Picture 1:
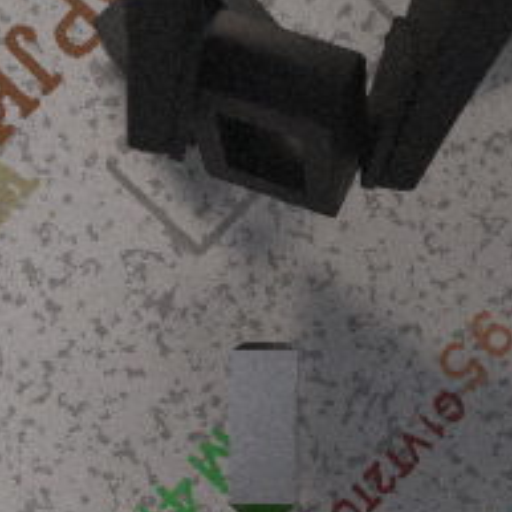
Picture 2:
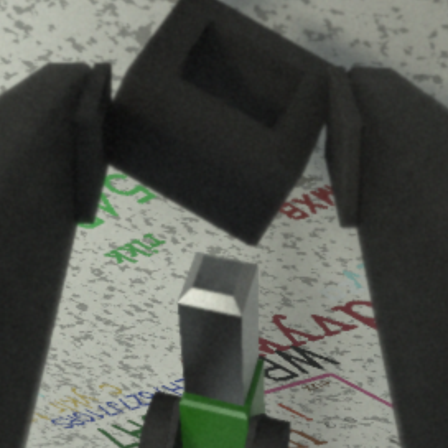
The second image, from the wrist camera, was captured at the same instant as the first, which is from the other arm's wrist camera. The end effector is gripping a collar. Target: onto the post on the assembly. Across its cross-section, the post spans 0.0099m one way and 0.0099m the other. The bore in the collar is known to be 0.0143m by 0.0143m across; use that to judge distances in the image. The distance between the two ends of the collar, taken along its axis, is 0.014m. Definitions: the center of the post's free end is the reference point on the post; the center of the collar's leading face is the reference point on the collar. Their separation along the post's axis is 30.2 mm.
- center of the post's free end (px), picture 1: (266, 347)
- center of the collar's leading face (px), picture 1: (262, 154)
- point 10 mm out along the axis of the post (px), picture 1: (266, 285)
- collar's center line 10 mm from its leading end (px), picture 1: (287, 103)
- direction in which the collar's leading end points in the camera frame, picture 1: [-0.39, 0.89, -0.25]
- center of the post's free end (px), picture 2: (218, 275)
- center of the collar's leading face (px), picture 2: (201, 147)
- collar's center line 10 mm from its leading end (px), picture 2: (230, 94)
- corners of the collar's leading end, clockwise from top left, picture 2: (154, 57), (303, 142), (254, 251), (85, 153)
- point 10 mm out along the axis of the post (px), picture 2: (216, 231)
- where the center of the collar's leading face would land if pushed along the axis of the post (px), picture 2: (208, 290)
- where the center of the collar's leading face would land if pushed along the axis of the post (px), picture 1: (260, 342)
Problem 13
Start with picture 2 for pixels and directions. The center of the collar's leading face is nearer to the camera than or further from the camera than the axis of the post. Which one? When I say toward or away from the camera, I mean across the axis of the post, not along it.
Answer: nearer
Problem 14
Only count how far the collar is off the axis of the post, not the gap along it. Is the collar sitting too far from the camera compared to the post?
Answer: No
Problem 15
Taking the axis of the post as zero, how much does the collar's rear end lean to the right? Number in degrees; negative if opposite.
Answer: 24
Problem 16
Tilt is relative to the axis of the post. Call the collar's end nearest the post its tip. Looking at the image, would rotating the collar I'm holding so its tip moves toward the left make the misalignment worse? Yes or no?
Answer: Yes
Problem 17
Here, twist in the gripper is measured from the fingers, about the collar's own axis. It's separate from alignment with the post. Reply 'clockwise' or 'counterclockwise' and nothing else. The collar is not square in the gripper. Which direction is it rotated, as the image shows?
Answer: clockwise
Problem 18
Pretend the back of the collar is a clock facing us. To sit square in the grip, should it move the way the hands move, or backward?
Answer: It should move backward, 19°.
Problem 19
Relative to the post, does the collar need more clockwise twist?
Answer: No.
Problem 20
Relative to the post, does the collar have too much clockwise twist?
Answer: Yes.
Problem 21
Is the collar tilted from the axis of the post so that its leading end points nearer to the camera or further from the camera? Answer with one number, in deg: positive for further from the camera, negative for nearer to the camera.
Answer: -1
